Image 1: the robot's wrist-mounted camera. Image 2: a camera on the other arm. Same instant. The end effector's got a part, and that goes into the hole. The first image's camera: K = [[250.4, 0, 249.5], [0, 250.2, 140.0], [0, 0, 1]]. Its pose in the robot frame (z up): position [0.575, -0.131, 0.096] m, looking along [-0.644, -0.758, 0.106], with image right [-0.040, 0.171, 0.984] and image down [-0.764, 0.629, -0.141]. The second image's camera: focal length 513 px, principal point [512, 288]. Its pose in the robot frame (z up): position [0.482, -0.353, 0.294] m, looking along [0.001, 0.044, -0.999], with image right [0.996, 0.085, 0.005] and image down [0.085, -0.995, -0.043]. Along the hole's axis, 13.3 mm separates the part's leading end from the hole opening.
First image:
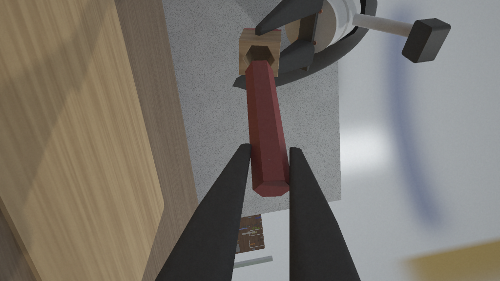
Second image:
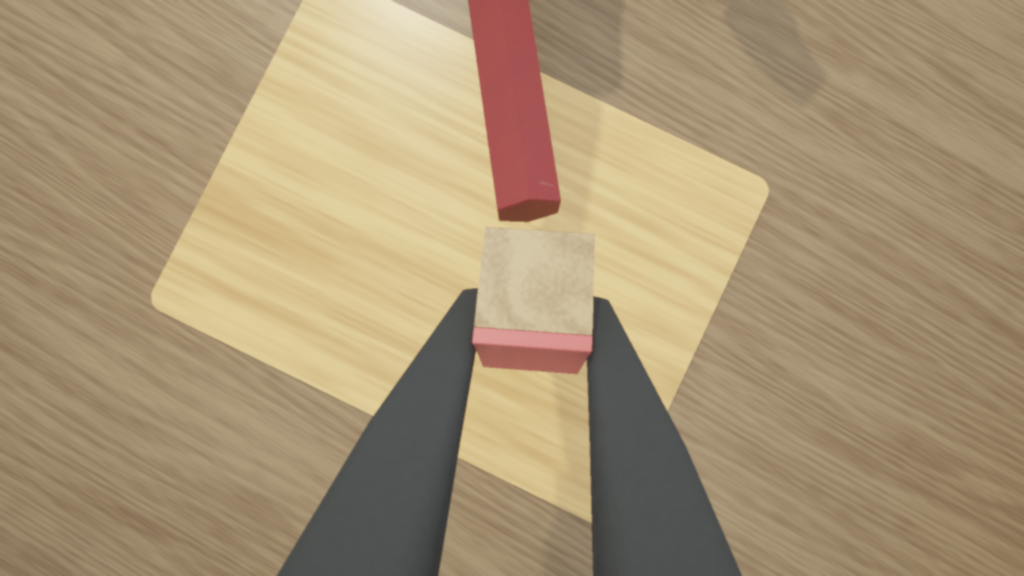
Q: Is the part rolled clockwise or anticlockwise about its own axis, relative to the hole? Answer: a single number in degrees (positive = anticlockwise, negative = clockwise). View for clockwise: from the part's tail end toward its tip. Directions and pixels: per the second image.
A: 0
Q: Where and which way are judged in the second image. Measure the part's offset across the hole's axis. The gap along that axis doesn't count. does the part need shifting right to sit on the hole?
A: yes
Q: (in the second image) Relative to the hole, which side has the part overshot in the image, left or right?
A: Left
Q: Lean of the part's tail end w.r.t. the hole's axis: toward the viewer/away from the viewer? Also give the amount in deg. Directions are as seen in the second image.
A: toward, 9°
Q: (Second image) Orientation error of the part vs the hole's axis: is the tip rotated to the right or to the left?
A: right
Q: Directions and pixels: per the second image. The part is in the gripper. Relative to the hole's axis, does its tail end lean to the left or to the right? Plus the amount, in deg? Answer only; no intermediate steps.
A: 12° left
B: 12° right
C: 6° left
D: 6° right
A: A
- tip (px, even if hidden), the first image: [259, 70]
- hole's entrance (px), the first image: [258, 59]
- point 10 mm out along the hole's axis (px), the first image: [257, 64]
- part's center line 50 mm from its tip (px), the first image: [264, 115]
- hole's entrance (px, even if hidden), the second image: [538, 253]
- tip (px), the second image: [529, 212]
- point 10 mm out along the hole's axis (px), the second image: [540, 224]
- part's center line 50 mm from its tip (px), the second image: [507, 69]
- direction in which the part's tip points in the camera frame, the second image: [0.14, 0.98, -0.17]
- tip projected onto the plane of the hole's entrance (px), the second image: [526, 250]
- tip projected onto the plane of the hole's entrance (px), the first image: [260, 63]
